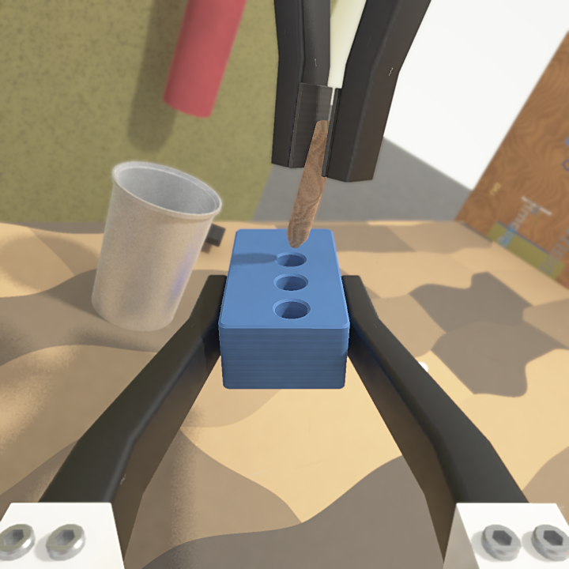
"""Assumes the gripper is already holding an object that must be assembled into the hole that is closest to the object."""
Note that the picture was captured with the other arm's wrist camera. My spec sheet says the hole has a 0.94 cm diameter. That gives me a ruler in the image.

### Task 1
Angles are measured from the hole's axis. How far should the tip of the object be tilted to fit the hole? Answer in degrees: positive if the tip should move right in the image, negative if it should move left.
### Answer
+12°

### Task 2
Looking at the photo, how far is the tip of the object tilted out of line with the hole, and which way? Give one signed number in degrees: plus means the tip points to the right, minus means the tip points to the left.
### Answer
-12°

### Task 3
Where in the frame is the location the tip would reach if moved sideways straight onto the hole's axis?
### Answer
x=290, y=246

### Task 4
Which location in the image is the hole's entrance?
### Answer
x=290, y=259

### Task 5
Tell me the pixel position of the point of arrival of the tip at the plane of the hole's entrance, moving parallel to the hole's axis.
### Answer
x=294, y=258

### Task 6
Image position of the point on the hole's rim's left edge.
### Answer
x=276, y=259

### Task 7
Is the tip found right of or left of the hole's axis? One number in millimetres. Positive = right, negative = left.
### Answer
1.2

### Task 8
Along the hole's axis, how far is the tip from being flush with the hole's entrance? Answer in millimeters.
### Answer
4.9 mm

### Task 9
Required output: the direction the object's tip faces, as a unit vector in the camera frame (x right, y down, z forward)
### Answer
[-0.21, 0.69, 0.69]

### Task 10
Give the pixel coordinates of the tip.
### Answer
x=294, y=244

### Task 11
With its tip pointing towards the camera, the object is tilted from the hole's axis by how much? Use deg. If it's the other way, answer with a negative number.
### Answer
-14
